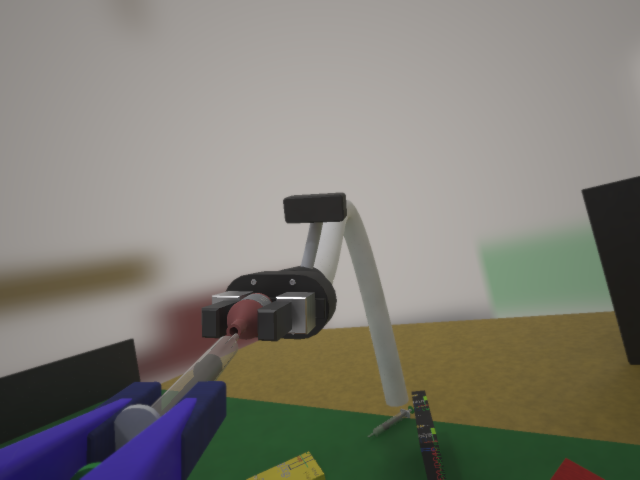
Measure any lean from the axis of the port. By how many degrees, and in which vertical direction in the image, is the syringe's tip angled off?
2.9° up
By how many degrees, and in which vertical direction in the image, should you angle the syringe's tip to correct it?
2.9° down
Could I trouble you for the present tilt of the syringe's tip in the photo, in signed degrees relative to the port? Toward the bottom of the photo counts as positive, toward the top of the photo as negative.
-2.9°
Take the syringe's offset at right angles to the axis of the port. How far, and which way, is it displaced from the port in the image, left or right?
4.6 mm right
